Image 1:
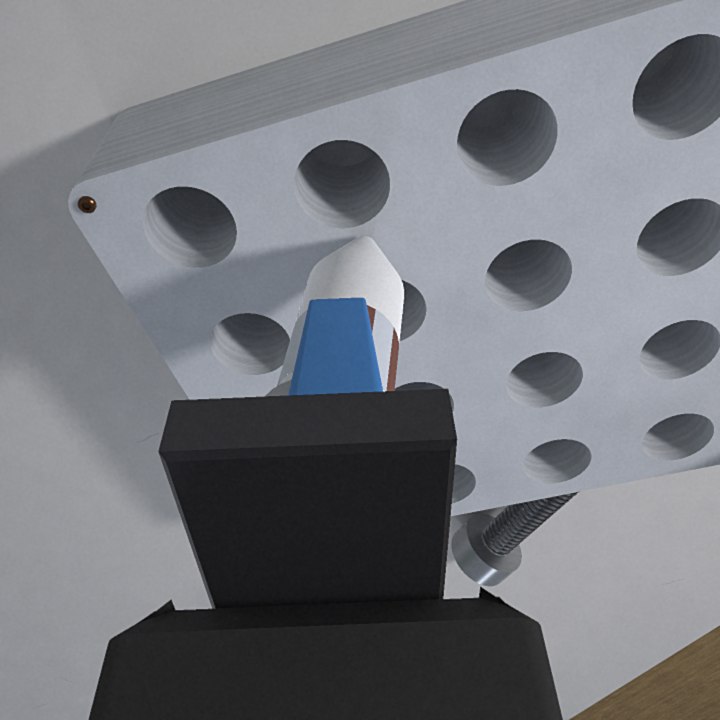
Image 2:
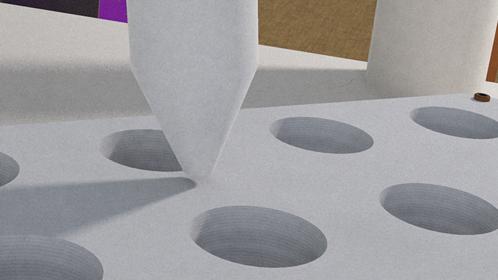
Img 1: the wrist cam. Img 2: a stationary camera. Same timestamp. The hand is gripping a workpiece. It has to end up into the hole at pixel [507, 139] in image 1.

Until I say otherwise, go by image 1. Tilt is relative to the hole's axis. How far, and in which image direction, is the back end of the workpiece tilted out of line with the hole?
7° to the left

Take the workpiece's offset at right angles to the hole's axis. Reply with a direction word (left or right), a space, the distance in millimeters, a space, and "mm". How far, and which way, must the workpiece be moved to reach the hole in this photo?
right 38.5 mm

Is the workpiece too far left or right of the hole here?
left

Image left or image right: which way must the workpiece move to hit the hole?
Image right

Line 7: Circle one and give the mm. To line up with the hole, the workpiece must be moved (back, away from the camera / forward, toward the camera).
Forward, toward the camera, 17.0 mm
